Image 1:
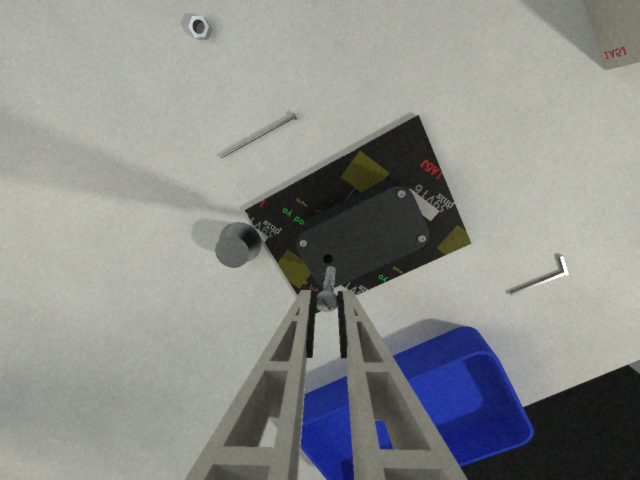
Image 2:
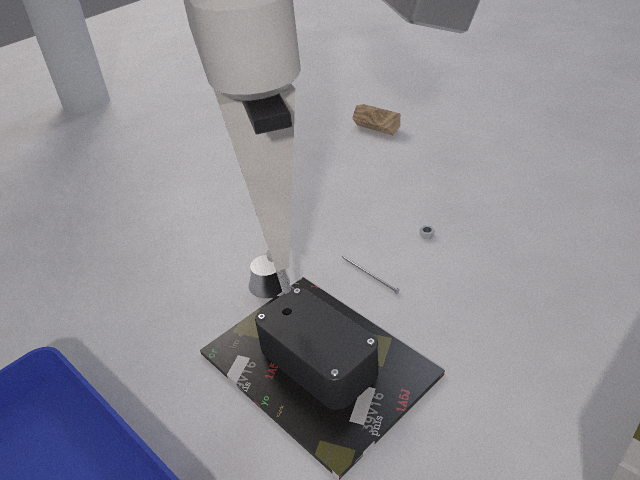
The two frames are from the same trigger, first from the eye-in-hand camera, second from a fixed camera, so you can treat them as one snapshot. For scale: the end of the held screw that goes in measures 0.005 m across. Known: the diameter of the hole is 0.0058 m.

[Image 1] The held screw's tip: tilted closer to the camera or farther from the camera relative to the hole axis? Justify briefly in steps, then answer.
If it were straight, the held screw would be seen about 25° from end-on
It's seen about 31° from end-on
Its back end leans 31 - 25 = 6° farther from the camera, so its tip points closer to the camera
Answer: Closer
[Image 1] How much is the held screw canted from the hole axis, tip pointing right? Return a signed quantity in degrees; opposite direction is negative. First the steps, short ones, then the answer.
Tip at [330, 270]
20 mm back along its center line: [327, 292]
If it were straight, that would be at [330, 288]
The difference has a component of 2.5 px left
At about 2.22 px/mm, that's 2.5 / 2.22 = 1.1 mm
Its back end leans asin(1.1 / 20) = 3° that way, so its tip points right
Answer: 3
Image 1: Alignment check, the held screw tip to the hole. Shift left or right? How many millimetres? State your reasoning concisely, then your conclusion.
Tip at [330, 270], hole at [327, 259]
Gap along the axis ≈ 18.3 mm
Pushed straight in, it lands at [331, 256]
Its miss has a component of 3.2 px right
Scale that way ≈ 1.76 px/mm
Offset = 3.2 / 1.76 = 1.8 mm
Answer: 1.8 mm left
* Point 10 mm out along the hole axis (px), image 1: [327, 266]
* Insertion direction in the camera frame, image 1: [0.04, -0.32, 0.95]
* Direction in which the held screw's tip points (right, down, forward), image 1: [0.10, -0.42, 0.90]
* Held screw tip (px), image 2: [286, 290]
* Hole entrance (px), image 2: [287, 311]
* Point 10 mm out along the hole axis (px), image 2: [285, 299]
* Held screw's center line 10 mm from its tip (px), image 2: [282, 277]
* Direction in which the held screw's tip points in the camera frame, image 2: [0.19, 0.78, 0.60]
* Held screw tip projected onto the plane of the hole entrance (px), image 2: [290, 313]
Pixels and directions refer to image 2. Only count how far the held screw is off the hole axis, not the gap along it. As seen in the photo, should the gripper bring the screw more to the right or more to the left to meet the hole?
It should bring it more to the left.
